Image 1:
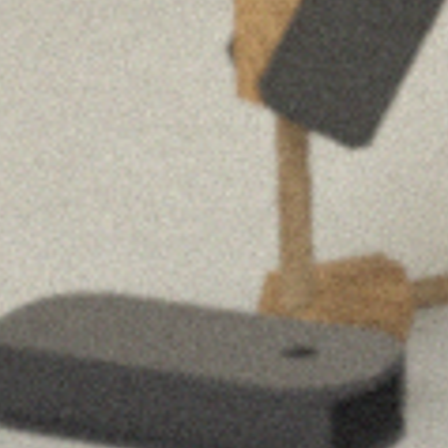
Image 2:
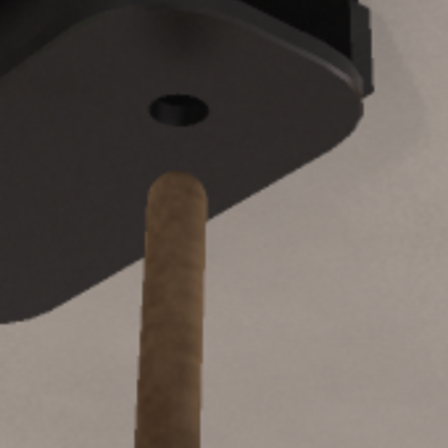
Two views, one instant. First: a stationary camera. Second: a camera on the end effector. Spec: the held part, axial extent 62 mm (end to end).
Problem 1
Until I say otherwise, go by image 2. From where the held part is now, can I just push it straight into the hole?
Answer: Yes. It's lined up and straight, so guide it straight in.
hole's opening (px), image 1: x=299, y=352
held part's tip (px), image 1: x=297, y=311
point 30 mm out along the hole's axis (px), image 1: x=294, y=183
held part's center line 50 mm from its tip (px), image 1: x=289, y=22
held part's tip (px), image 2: x=178, y=175
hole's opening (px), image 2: x=178, y=110
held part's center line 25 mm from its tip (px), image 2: x=168, y=419
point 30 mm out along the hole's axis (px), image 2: x=168, y=392
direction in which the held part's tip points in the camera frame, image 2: [0.00, -0.78, 0.63]
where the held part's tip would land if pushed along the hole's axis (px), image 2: x=180, y=110
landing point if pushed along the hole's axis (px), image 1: x=299, y=353
